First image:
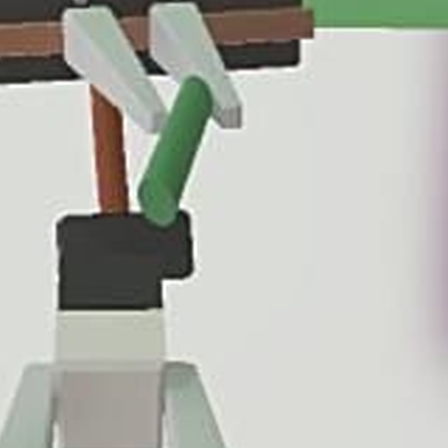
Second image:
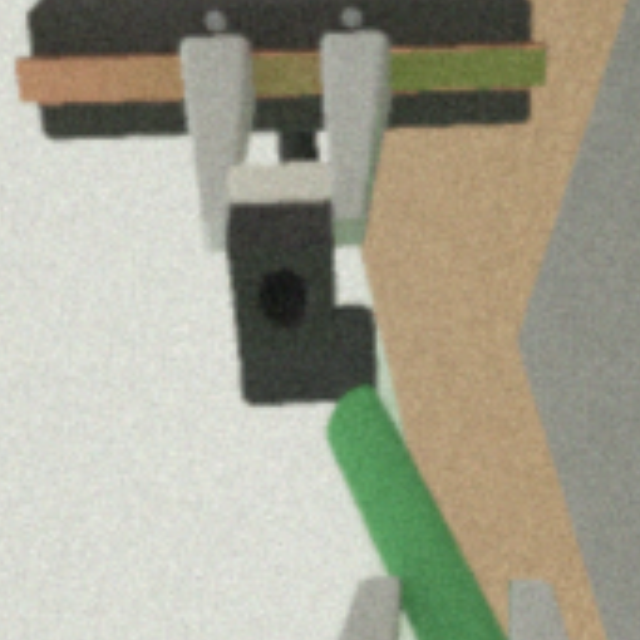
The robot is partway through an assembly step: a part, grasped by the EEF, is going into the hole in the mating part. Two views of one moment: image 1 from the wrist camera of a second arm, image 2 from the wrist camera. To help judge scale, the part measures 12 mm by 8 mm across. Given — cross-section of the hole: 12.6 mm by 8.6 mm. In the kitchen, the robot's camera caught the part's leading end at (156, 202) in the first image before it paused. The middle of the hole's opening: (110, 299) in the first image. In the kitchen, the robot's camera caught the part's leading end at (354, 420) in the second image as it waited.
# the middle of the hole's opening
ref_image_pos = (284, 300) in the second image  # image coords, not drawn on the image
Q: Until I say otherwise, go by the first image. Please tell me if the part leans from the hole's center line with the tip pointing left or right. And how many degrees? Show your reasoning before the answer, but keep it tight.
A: Tip at (156, 202)
50 mm back along its center line: (196, 98)
If it were straight, that would be at (149, 84)
The difference has a component of 46.9 px right
At about 3.94 px/mm, that's 46.9 / 3.94 = 11.9 mm
Its back end leans asin(11.9 / 50) = 14° that way, so its tip points left
Final answer: Left, 14°
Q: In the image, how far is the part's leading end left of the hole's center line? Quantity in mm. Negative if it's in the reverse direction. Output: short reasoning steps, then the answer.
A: Tip at (156, 202), hole at (110, 299)
Gap along the axis ≈ 38.7 mm
Pushed straight in, it lands at (164, 327)
Its miss has a component of 53.3 px right
Scale that way ≈ 5.47 px/mm
Offset = 53.3 / 5.47 = 9.7 mm
Final answer: -9.7
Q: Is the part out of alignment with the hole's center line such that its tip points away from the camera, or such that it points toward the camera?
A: Toward
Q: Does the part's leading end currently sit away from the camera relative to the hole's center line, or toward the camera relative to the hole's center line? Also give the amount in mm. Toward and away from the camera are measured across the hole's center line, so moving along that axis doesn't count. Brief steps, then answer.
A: Tip at (156, 202), hole at (110, 299)
Gap along the axis ≈ 38.7 mm
Pushed straight in, it lands at (164, 327)
Its miss has a component of 30.2 px away from the camera
Scale that way ≈ 4.03 px/mm
Offset = 30.2 / 4.03 = 7.5 mm
Final answer: Away, 7.5 mm
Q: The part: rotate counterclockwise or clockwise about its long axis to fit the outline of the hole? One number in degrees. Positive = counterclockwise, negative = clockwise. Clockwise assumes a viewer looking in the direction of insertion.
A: 22
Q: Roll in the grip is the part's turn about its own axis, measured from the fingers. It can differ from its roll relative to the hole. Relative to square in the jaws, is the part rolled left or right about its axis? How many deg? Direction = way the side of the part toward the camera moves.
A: Left, 21°
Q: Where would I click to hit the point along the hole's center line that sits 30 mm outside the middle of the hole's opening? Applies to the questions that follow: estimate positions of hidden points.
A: (109, 200)
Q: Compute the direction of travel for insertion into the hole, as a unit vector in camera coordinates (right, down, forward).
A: [0.00, 0.59, -0.80]
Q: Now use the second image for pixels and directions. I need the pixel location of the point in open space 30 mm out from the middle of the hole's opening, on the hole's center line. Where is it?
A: (286, 420)
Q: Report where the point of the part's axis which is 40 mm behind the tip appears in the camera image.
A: (447, 612)
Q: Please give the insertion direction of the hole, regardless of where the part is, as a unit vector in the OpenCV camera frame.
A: [-0.12, -0.64, 0.76]
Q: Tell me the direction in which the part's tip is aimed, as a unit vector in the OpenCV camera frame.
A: [-0.36, -0.56, 0.75]
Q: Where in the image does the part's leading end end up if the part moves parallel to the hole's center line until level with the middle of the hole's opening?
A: (343, 263)
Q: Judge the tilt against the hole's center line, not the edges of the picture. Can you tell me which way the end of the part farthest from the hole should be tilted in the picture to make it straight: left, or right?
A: Left
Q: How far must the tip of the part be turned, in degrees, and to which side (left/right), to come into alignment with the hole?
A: 14 degrees, right
